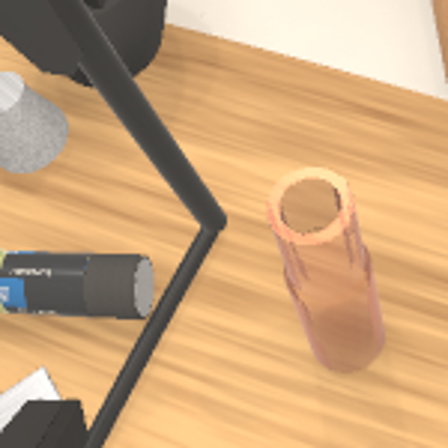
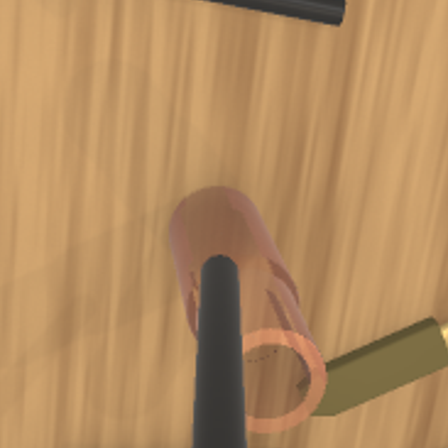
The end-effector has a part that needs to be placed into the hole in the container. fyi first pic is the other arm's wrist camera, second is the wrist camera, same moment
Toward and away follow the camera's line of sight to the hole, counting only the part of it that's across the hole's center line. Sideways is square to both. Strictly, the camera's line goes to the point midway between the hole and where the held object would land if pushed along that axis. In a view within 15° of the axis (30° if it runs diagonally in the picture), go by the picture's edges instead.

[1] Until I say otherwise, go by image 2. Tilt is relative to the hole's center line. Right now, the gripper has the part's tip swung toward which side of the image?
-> Right
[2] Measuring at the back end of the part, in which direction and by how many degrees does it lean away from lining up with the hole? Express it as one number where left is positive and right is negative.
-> +6°
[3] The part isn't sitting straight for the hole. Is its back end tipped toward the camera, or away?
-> Toward
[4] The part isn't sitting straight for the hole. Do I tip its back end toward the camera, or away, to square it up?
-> Away
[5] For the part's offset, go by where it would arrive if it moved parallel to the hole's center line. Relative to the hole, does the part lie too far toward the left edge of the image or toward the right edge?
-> It lies too far toward the left edge.
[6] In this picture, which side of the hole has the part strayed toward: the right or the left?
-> It has strayed toward the left.
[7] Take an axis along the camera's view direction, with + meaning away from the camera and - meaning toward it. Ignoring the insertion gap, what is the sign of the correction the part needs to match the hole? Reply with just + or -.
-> +
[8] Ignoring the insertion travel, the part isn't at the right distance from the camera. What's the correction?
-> Move it farther from the camera.
